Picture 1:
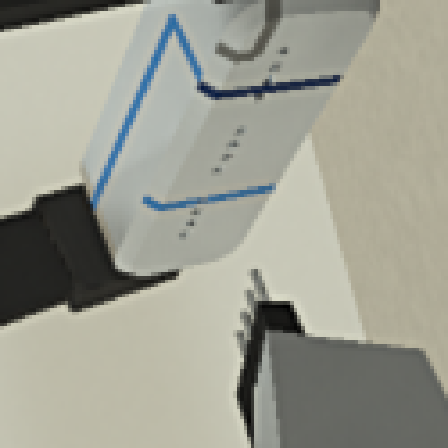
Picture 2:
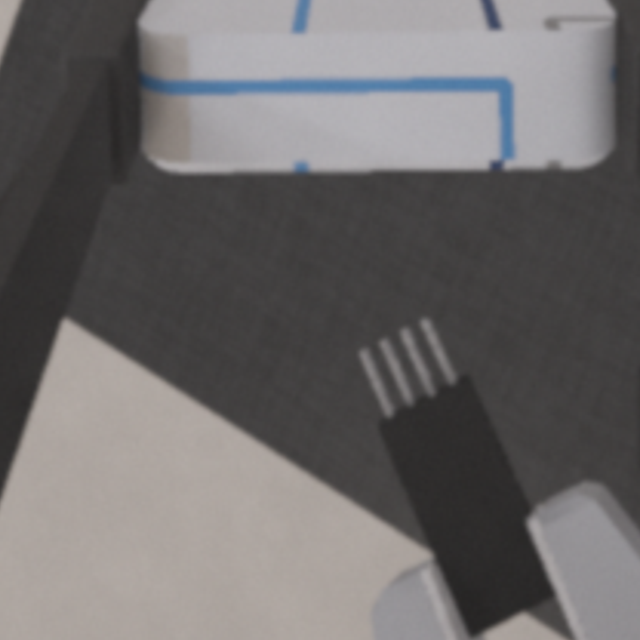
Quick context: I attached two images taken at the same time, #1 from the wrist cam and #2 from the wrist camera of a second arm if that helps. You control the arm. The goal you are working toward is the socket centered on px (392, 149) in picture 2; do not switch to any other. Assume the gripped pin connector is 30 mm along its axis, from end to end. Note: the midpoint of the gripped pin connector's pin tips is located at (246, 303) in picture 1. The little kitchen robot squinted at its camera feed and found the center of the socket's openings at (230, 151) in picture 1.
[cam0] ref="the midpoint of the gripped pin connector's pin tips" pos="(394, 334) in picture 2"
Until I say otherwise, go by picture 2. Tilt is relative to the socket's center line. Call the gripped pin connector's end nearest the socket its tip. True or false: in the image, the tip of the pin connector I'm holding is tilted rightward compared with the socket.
False
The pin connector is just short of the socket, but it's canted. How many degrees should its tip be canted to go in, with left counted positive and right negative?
-25°
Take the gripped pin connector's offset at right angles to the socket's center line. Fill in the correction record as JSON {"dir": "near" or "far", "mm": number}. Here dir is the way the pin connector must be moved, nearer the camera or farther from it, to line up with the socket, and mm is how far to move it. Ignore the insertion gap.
{"dir": "far", "mm": 6.2}
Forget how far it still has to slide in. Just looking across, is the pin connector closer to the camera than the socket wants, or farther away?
closer
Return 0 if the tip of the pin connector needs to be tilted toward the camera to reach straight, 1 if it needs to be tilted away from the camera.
0
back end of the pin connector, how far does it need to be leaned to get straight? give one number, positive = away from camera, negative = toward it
+19°
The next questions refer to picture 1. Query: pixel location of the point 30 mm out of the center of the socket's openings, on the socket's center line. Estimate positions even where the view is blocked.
(342, 388)
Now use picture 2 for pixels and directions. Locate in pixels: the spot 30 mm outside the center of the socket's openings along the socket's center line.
(395, 400)
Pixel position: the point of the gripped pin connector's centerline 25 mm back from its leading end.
(497, 564)
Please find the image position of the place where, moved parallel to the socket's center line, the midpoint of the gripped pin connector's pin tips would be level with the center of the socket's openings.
(392, 170)
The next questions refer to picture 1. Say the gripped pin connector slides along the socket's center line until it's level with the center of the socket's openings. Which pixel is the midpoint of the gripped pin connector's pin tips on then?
(182, 159)
